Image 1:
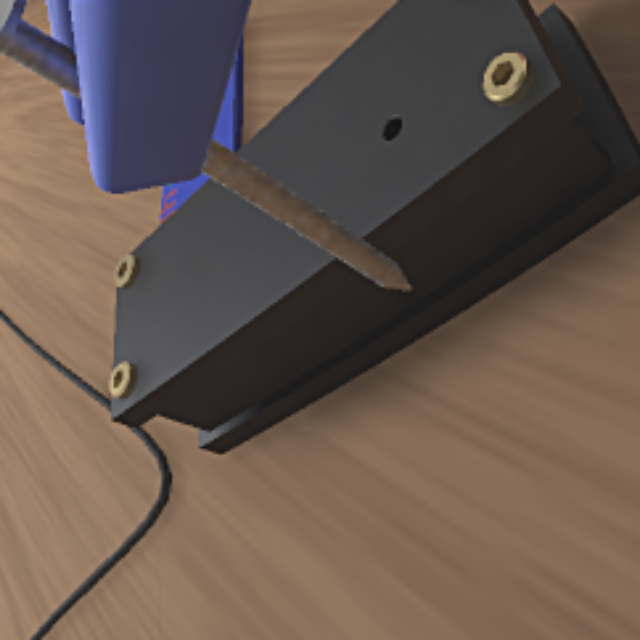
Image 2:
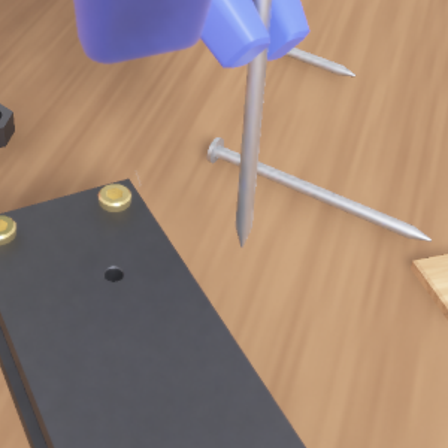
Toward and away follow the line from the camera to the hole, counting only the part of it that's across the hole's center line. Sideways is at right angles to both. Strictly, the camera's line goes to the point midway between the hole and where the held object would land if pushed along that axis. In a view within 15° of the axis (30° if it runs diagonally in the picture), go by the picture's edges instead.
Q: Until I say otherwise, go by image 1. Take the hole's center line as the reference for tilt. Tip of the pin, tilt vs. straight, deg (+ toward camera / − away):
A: -7°
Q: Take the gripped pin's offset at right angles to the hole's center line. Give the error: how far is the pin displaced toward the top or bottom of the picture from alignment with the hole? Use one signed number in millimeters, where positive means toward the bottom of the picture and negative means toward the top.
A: +16.3 mm
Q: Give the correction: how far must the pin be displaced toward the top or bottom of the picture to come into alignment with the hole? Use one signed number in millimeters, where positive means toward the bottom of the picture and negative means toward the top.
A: -16.3 mm
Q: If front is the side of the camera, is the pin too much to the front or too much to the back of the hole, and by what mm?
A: Too much to the front, 19.7 mm.
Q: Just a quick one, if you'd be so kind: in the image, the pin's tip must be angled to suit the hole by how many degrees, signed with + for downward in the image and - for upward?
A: -5°
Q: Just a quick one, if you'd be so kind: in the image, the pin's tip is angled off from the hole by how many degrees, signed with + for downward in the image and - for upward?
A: +5°
